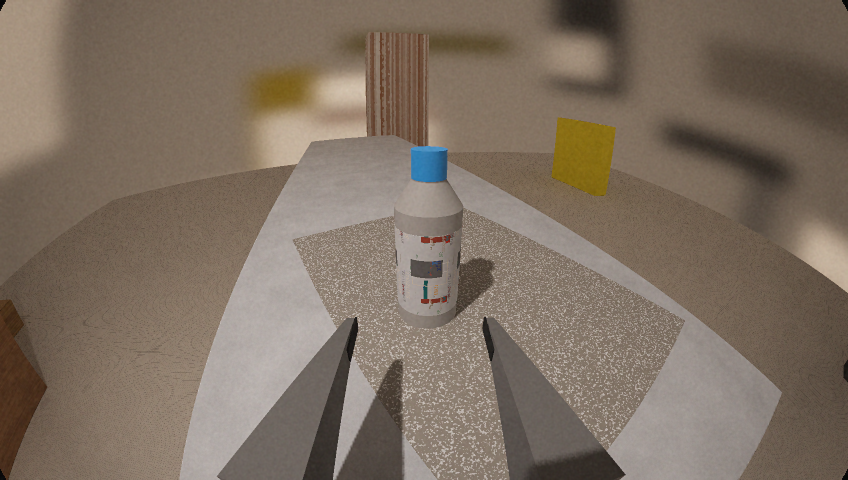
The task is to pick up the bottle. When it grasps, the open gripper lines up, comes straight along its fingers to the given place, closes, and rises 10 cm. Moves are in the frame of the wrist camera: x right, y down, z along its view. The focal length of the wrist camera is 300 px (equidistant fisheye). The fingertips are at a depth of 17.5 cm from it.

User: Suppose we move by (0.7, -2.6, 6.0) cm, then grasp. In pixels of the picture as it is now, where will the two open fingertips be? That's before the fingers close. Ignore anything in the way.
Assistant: (382, 270) and (478, 270)

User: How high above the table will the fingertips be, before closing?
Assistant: 6.1 cm

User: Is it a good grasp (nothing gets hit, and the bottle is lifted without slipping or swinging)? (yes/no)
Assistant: no
